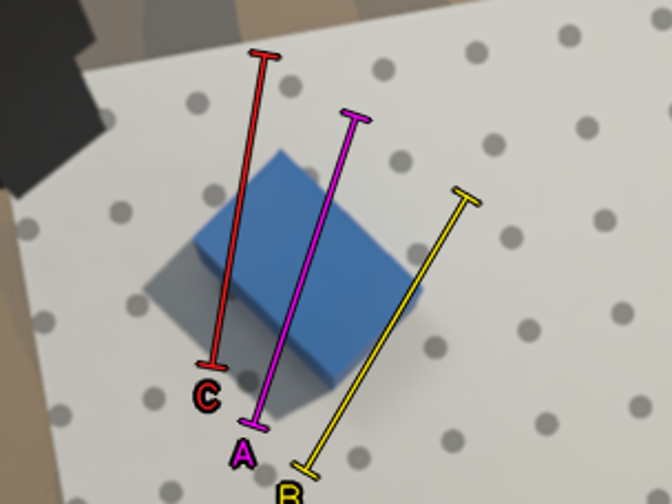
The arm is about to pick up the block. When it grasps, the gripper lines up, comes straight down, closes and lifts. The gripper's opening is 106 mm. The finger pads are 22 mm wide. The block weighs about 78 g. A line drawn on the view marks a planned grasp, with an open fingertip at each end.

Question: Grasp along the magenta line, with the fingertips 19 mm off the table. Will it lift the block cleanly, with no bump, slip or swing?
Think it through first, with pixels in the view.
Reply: Open fingertips: (253, 425) and (355, 116)
Way in: clear.
The fingers overlap it by 16 mm from their tips.
Width at the pads: 55 mm
Once gripped, the pads press on it head-on.
Weight: about 78 g
Center of mass: (307, 274), 1 mm horizontally from the middle of where it's gripped
The pads can hold that.
Answer: Yes.
